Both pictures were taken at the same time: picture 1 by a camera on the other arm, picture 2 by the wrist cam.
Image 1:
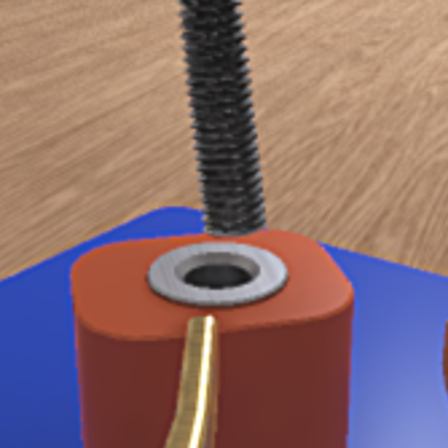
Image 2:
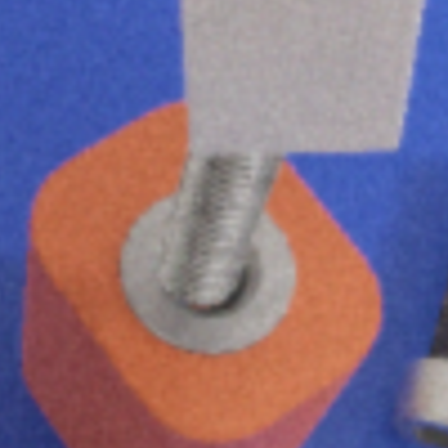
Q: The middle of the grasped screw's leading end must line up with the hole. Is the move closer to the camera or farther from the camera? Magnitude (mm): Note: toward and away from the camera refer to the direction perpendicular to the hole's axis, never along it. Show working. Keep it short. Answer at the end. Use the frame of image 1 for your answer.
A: Image 1: tip at [235, 227], hole at [217, 269]
Image 2: tip at [196, 271], hole at [208, 267]
Let g be the gap along the axis, d the offset away from image 1's camera, and s the offset to the right in image 1
s ≈ 2.8 mm
In image 1 it looks 6.3 mm out along the axis: 0.9 g + 0.43 d = 6.3
In image 2 it looks -1.2 mm across the axis (right is positive): 0.74 d + 0.68 s = -1.2
Solving: g = 9.0 mm, d = -4.2 mm
Final answer: Farther, 4.2 mm

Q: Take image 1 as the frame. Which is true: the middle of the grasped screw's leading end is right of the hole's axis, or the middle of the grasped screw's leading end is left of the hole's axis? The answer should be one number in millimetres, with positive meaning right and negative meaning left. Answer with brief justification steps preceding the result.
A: Tip at [235, 227], hole at [217, 269]
Gap along the axis ≈ 8.9 mm
Pushed straight in, it lands at [235, 281]
Its miss has a component of 18.2 px right
Scale that way ≈ 6.41 px/mm
Offset = 18.2 / 6.41 = 2.8 mm
Final answer: 2.8

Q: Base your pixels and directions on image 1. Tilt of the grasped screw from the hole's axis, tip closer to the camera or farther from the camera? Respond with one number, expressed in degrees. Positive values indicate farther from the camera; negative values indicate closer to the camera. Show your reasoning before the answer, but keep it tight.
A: If it were straight, the grasped screw would be seen about 67° from end-on
It's seen about 72° from end-on
Its tail end leans 72 - 67 = 5° farther from the camera, so its tip points closer to the camera
Final answer: -5

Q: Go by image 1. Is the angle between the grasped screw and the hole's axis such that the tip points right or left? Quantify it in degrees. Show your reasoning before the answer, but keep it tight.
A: Tip at [235, 227]
30 mm back along its center line: [212, 27]
If it were straight, that would be at [234, 29]
The difference has a component of 22.4 px left
At about 7.12 px/mm, that's 22.4 / 7.12 = 3.1 mm
Its tail end leans asin(3.1 / 30) = 6° that way, so its tip points right
Final answer: Right, 6°
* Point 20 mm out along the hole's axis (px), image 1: [216, 149]
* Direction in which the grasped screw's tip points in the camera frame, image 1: [0.10, 0.96, 0.27]
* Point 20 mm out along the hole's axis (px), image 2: [232, 201]
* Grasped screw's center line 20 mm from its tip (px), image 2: [226, 181]
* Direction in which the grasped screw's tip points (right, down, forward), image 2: [-0.14, 0.54, 0.83]
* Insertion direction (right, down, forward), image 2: [-0.10, 0.42, 0.90]
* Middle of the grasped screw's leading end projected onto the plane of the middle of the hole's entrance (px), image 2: [187, 298]
